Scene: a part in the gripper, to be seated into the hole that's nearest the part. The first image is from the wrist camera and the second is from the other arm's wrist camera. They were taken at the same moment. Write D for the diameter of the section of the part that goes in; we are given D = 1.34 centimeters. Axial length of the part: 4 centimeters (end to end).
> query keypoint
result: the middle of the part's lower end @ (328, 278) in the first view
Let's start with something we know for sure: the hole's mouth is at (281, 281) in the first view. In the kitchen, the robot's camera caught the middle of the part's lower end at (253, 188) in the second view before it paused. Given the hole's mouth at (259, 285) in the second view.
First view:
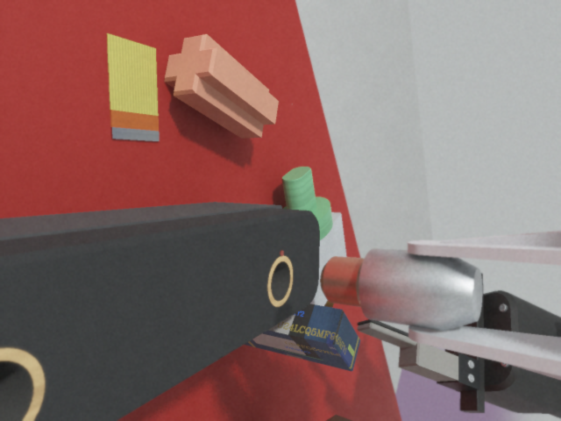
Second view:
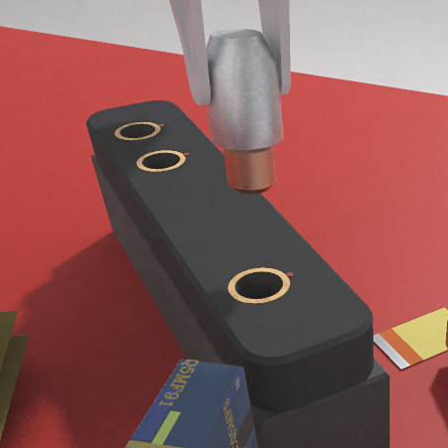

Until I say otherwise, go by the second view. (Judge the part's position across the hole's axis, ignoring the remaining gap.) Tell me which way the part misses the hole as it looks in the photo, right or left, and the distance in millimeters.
Right, 2.1 millimeters

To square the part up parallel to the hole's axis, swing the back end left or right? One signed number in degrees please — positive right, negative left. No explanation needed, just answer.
-1

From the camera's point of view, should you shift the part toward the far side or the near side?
The near side

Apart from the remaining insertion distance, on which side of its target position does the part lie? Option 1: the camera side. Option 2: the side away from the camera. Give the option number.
2

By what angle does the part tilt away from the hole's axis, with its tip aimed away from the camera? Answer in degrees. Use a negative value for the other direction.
-6

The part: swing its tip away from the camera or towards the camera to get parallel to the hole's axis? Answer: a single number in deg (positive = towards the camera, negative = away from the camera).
-6
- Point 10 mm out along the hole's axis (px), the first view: (307, 285)
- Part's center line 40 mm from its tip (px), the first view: (477, 294)
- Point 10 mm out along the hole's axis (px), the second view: (254, 255)
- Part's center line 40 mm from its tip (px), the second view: (236, 33)
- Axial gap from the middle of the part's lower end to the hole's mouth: 23.0 mm
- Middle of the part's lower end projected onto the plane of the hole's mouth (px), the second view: (262, 257)
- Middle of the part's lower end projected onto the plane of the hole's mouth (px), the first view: (261, 269)

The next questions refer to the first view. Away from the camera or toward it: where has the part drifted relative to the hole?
Toward it

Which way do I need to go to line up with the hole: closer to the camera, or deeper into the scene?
Deeper into the scene.
